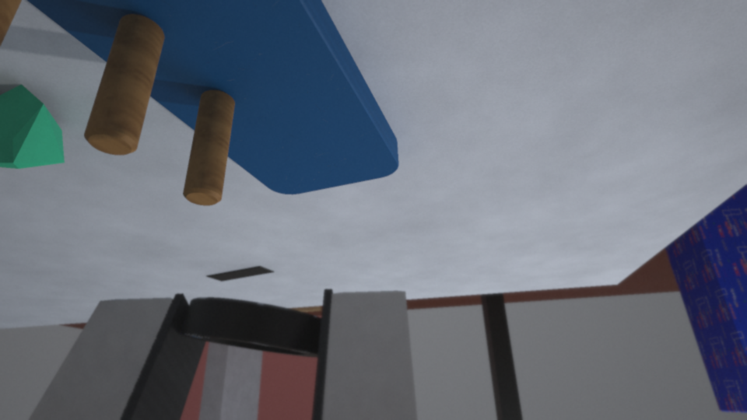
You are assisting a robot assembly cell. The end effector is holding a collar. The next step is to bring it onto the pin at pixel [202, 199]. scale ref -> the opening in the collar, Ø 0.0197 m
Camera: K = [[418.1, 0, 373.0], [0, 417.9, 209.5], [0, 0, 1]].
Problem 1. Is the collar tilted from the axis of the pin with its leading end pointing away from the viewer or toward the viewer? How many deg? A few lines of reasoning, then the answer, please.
If it were straight, the collar would be seen about 79° from end-on
It's seen about 83° from end-on
Its back end leans 83 - 79 = 4° away from the viewer, so its leading end points toward the viewer
So: toward, 4°
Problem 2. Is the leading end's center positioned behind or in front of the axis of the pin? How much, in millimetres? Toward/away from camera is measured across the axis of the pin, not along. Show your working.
Leading end at x=262, y=313, pin at x=202, y=199
Gap along the axis ≈ 37.2 mm
Pushed straight on, it lands at x=275, y=154
Its miss has a component of 54.4 px toward the viewer
Scale that way ≈ 1.79 px/mm
Offset = 54.4 / 1.79 = 30.4 mm
So: in front, 30.4 mm
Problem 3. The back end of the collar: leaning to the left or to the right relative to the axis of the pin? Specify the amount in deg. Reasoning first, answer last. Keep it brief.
Leading end at x=262, y=313
10 mm back along its center line: x=250, y=366
If it were straight, that would be at x=257, y=366
The difference has a component of 7.6 px to the left
At about 5.44 px/mm, that's 7.6 / 5.44 = 1.4 mm
Its back end leans asin(1.4 / 10) = 8° that way, so its leading end points to the right
So: left, 8°
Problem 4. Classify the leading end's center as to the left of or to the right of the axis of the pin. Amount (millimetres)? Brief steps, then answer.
Leading end at x=262, y=313, pin at x=202, y=199
Gap along the axis ≈ 37.2 mm
Pushed straight on, it lands at x=275, y=154
Its miss has a component of 66.8 px to the right
Scale that way ≈ 4.04 px/mm
Offset = 66.8 / 4.04 = 16.5 mm
So: right, 16.5 mm
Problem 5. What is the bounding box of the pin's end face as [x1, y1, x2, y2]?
[186, 192, 217, 205]
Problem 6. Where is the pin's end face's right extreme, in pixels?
x=217, y=201
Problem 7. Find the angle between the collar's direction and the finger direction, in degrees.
28°
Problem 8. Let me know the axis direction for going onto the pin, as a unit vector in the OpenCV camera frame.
[-0.03, -0.91, 0.42]
